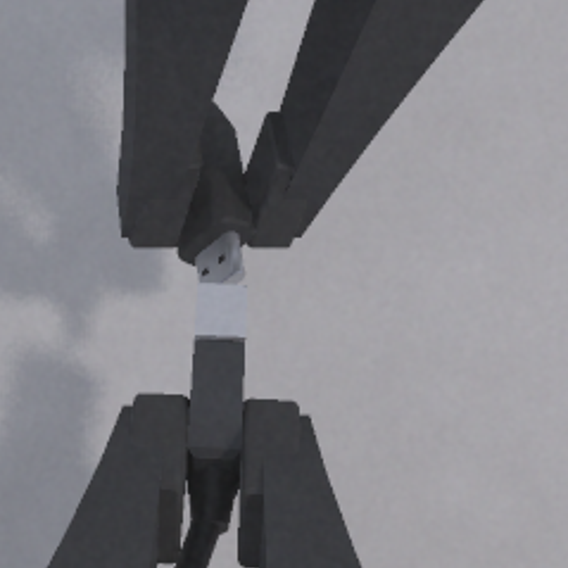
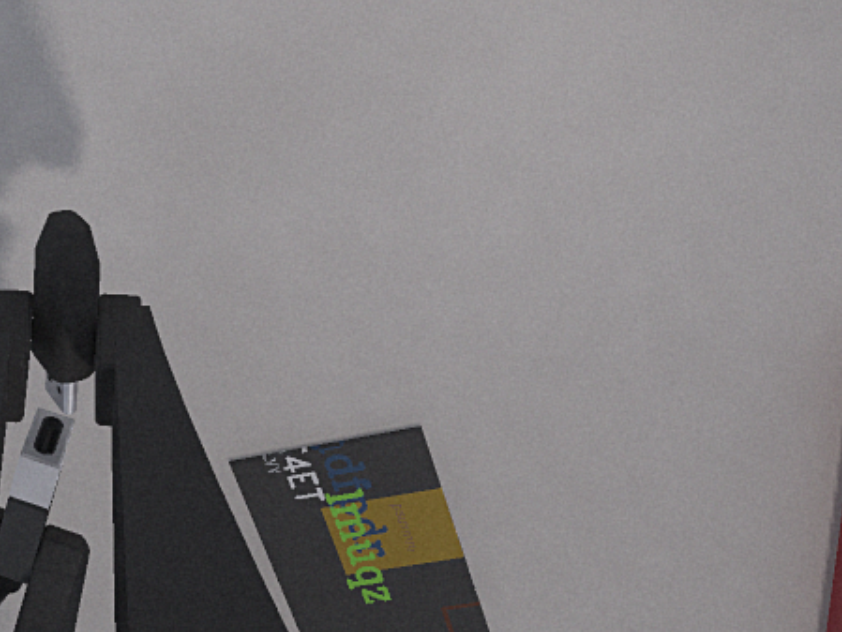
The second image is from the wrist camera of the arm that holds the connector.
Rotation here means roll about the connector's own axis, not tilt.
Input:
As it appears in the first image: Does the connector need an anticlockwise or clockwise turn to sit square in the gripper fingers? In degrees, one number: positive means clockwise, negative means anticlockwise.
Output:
-28
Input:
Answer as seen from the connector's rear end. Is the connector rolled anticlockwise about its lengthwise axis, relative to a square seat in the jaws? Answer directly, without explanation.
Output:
Yes
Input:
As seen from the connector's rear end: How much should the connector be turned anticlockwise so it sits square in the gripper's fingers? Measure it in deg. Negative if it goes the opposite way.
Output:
-28
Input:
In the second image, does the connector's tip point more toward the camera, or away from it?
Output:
Away
